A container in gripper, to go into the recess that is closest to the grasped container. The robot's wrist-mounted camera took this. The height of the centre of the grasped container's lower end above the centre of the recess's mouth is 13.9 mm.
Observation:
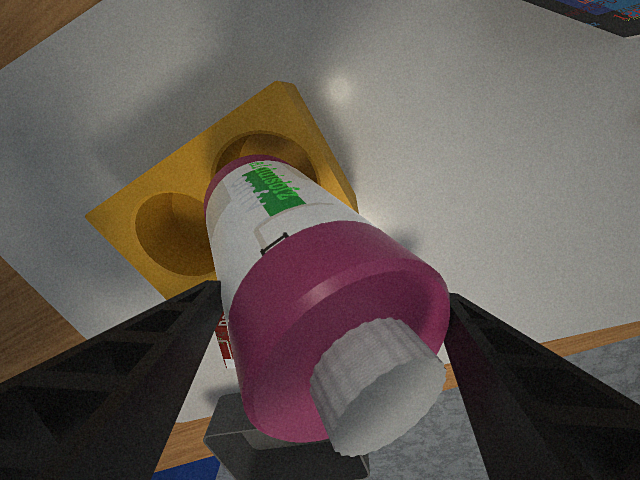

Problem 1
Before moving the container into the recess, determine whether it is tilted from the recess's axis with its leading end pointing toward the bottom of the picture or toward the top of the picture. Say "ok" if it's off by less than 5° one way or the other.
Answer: ok
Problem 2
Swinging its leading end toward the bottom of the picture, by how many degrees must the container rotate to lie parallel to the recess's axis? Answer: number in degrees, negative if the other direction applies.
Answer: 1.2
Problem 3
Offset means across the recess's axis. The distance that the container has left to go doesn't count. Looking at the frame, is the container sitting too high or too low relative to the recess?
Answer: Too low
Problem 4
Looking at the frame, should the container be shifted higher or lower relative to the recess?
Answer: Higher
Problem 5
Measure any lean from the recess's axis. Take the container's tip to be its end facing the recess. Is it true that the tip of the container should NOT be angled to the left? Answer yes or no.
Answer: yes
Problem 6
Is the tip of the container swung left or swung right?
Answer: It's swung left.
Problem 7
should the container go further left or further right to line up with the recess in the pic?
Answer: further right
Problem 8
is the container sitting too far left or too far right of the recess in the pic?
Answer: too far left
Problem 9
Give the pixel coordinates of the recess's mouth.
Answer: [265, 188]
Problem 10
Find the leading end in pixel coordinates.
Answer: [258, 206]
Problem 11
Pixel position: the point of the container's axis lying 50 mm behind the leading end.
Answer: [285, 246]
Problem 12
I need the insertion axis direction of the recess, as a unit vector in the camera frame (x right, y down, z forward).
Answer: [0.06, -0.44, 0.89]
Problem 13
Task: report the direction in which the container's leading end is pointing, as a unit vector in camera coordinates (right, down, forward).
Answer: [-0.40, -0.43, 0.81]
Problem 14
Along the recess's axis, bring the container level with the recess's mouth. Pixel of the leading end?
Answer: [264, 198]
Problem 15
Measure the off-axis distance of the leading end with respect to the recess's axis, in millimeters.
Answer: 6.0 mm
